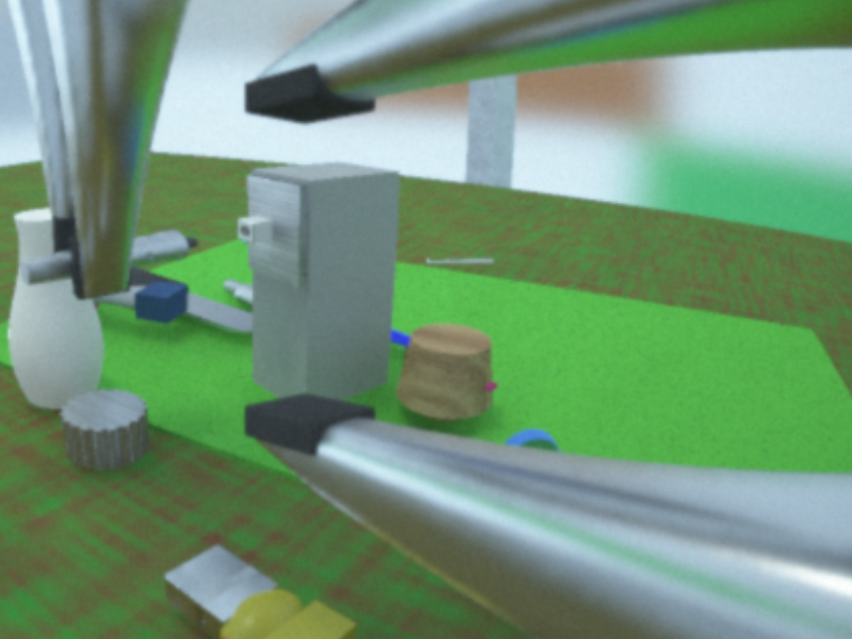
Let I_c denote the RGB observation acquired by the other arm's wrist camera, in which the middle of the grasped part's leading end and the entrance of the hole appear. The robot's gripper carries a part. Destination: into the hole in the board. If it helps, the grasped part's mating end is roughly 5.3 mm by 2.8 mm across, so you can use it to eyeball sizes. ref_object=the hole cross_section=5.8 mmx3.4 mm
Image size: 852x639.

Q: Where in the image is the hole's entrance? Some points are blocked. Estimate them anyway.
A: (245, 231)
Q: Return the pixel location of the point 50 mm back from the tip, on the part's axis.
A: (46, 269)
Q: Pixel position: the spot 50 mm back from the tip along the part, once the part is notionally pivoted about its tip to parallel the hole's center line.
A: (42, 266)
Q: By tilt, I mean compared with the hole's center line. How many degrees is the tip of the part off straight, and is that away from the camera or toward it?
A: 4°, away from the camera
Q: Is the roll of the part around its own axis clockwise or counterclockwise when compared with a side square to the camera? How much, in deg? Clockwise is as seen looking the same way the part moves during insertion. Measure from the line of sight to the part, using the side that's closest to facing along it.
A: Unclear from this view: probably between 26° clockwise and 29° counterclockwise. A closer look or another angle would help.
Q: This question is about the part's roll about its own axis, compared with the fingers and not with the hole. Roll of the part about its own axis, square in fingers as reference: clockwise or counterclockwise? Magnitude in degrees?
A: Can't tell exactly from this view: somewhere between 16° clockwise and 38° counterclockwise. A closer look or another angle would help.
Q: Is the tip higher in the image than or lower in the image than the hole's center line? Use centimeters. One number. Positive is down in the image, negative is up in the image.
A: 0.07
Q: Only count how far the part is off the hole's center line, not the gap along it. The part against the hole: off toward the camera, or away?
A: away
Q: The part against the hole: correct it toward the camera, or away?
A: toward the camera
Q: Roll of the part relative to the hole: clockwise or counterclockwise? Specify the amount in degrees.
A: Unclear from this view: probably between 8° clockwise and 46° counterclockwise. A closer look or another angle would help.
